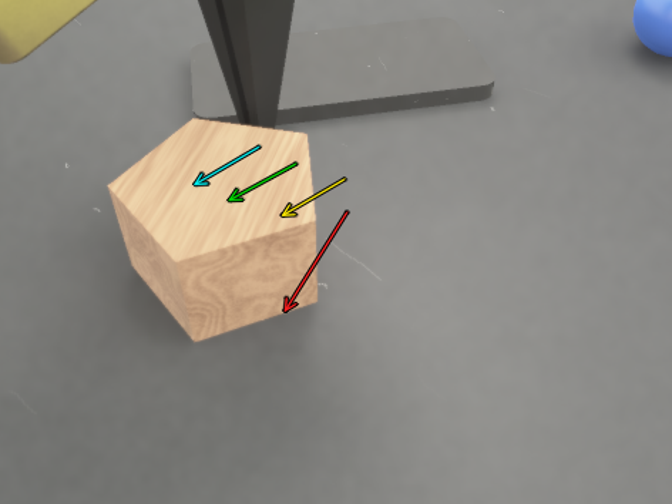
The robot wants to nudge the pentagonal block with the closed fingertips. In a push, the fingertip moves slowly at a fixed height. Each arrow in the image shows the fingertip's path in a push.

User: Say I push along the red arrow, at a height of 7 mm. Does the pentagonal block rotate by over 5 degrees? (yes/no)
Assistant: yes
